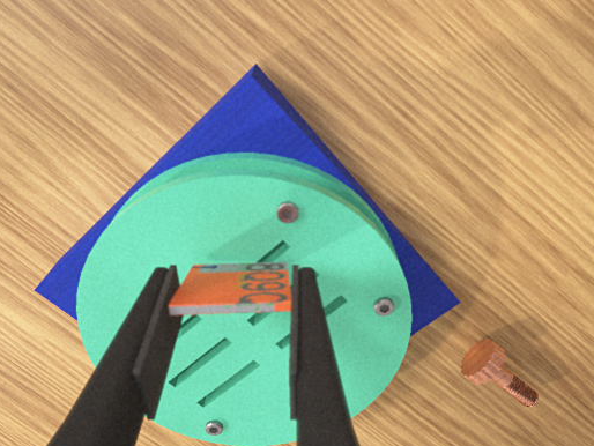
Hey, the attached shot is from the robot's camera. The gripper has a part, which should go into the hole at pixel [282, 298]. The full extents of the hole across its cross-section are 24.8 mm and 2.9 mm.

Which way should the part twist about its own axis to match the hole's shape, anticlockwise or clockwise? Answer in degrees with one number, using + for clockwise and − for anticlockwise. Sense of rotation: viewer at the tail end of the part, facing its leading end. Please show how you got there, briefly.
Across its leading end, its midline runs from (193, 268) to (287, 265)
Matched to the hole, that would run from (207, 297) to (274, 235)
So it's rolled about 42° clockwise
Final answer: -42
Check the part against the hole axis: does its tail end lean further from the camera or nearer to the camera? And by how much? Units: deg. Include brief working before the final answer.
If it were straight, the part would be seen about 31° from end-on
It's seen about 15° from end-on
Its tail end leans 31 - 15 = 16° nearer to the camera, so its leading end points further from the camera
Final answer: Nearer, 16°
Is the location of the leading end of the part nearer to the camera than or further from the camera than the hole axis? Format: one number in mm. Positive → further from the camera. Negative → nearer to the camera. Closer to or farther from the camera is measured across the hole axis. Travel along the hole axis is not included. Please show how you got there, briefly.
Leading end at (240, 266), hole at (282, 298)
Gap along the axis ≈ 1.9 mm
Pushed straight in, it lands at (241, 263)
Its miss has a component of 31.1 px nearer to the camera
Scale that way ≈ 3.18 px/mm
Offset = 31.1 / 3.18 = 9.8 mm
Final answer: -9.8
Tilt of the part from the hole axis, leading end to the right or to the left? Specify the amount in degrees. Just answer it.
Left, 1°
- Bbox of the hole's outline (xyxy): [246, 268, 320, 326]
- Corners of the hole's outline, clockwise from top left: (246, 320), (312, 268), (320, 275), (253, 326)
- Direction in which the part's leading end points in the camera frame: [-0.06, -0.21, 0.97]
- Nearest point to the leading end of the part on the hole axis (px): (282, 302)
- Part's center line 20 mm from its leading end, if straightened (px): (232, 312)
